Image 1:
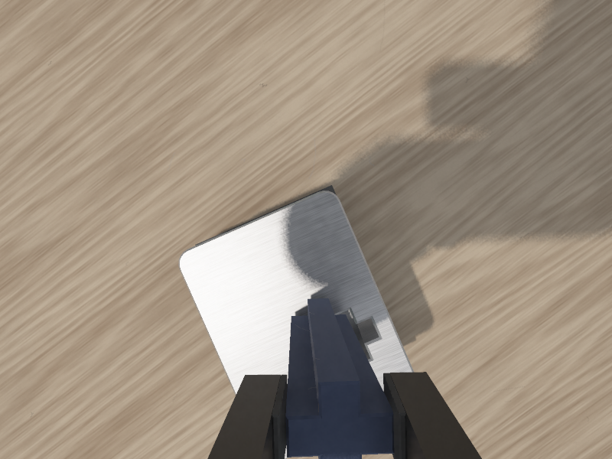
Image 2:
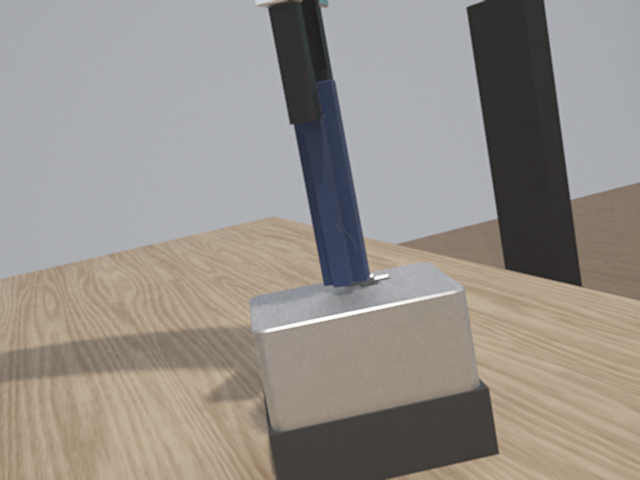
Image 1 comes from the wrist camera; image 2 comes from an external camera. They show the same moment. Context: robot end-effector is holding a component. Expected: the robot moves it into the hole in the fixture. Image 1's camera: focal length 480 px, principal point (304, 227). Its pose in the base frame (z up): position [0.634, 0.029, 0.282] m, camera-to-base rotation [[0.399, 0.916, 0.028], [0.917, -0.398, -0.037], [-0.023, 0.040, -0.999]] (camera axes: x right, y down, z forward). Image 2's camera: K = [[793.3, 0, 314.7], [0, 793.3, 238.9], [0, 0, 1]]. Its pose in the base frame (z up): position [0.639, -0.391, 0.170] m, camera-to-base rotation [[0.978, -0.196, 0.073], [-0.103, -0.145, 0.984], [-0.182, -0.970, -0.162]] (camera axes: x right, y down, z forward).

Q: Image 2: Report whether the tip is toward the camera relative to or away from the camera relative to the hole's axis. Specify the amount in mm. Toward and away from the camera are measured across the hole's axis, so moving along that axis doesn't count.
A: toward, 11.4 mm
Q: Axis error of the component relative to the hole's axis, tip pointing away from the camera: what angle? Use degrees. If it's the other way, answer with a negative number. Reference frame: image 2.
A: -2
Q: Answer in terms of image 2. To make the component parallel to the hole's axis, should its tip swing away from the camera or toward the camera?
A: away
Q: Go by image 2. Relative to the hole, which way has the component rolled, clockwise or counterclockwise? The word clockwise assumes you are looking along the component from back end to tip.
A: clockwise
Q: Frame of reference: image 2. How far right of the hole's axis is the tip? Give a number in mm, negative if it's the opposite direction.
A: -10.5
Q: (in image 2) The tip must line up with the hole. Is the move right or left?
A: right
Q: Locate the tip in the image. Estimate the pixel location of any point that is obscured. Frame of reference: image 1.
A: (318, 325)
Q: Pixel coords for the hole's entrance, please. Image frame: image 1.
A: (350, 338)
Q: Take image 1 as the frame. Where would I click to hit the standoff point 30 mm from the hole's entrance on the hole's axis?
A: (356, 360)
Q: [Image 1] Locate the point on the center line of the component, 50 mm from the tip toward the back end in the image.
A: (325, 360)
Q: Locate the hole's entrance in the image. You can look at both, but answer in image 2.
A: (367, 280)
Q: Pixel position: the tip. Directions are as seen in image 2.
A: (347, 281)
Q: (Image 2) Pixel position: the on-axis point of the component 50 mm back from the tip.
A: (329, 187)
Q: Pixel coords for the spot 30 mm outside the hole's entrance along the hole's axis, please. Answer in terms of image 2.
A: (357, 226)
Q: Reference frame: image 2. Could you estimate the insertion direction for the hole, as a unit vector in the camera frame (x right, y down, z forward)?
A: [0.18, 0.97, 0.16]
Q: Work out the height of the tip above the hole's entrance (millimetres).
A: 3.9 mm
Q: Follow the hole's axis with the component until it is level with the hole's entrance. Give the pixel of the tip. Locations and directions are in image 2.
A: (348, 289)
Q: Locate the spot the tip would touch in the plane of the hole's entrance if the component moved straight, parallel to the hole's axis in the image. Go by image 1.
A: (318, 323)
